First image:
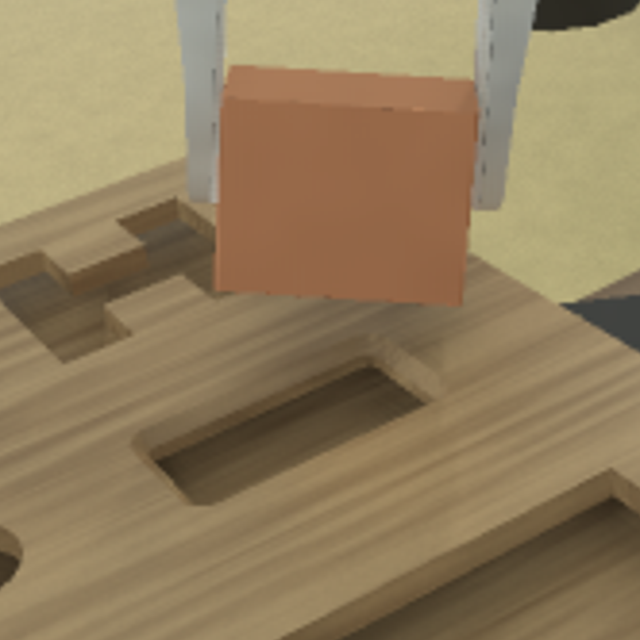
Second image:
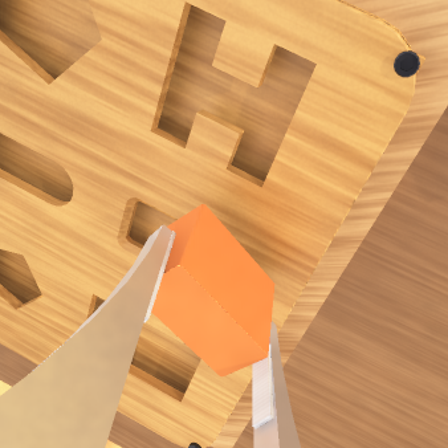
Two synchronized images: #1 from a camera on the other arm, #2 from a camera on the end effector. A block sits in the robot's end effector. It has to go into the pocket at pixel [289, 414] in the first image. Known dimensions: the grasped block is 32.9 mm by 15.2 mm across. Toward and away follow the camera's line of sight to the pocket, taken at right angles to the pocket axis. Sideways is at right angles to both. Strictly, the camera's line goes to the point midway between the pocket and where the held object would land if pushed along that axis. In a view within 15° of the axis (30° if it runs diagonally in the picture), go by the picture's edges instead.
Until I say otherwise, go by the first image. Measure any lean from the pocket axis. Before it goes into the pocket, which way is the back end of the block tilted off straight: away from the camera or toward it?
The back end is tilted 5° away from the camera.
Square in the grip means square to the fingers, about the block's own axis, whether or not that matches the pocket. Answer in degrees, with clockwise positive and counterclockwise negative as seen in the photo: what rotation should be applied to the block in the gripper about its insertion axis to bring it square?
-6°
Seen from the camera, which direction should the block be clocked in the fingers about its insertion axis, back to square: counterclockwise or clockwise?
counterclockwise
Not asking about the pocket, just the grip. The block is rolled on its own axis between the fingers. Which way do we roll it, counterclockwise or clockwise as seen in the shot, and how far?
Counterclockwise, 6°
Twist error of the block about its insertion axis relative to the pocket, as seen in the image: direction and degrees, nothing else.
clockwise 32°
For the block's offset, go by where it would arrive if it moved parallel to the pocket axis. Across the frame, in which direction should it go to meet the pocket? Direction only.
left
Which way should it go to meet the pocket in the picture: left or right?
Left
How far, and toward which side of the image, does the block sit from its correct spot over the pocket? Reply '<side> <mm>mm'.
right 9.5mm
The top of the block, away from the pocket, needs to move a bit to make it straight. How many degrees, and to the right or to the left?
12° to the left
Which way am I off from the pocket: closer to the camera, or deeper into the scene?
Deeper into the scene.
